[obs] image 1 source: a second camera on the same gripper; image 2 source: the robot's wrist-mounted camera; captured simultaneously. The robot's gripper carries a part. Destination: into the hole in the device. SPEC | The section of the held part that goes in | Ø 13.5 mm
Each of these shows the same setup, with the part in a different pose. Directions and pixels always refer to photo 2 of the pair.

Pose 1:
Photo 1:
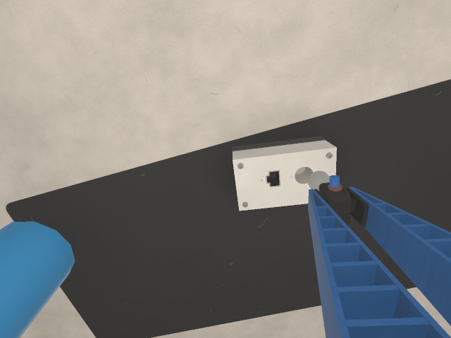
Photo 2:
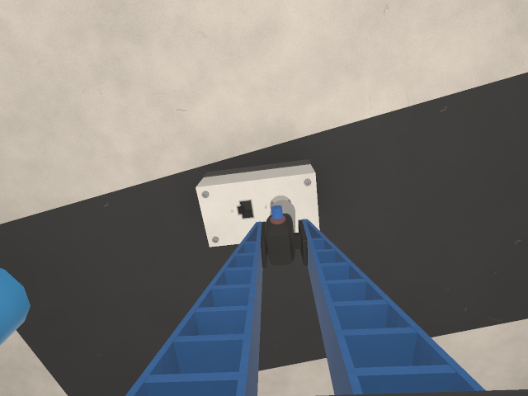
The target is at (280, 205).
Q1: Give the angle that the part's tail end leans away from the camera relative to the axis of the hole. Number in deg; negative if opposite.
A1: 0

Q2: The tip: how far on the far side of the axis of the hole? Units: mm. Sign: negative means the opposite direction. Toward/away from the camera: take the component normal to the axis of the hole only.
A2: -8
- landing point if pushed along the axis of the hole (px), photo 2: (281, 193)
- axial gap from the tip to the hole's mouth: 28 mm

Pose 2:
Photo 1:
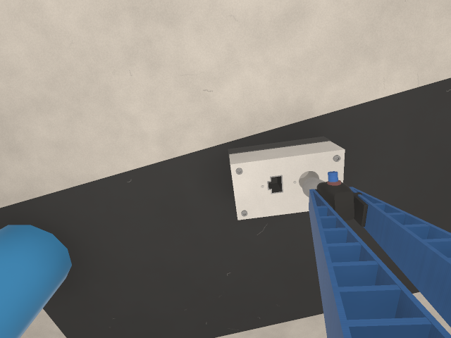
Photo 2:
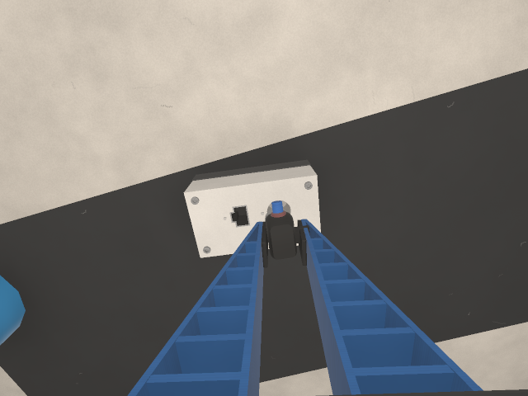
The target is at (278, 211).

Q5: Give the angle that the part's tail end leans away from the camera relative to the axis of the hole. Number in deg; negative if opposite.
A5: -12

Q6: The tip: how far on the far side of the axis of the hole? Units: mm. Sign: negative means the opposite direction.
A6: -1
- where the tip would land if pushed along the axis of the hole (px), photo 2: (275, 211)
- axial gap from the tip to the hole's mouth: 11 mm

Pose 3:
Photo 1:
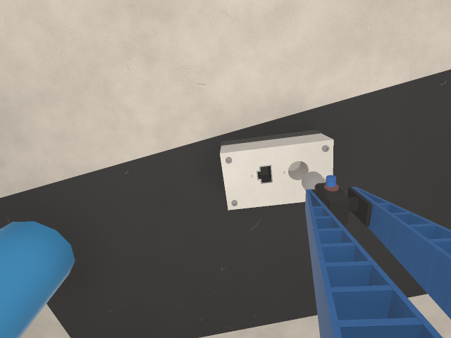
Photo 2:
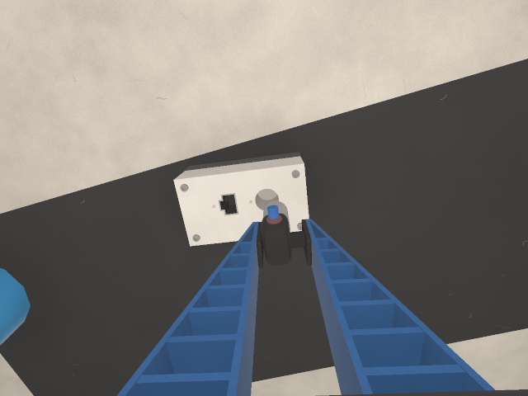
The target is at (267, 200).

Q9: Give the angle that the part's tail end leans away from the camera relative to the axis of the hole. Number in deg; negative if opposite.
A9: +1

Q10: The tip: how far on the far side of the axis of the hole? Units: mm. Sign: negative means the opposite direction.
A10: +2
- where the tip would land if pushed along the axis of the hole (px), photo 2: (275, 202)
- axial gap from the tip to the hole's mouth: 14 mm
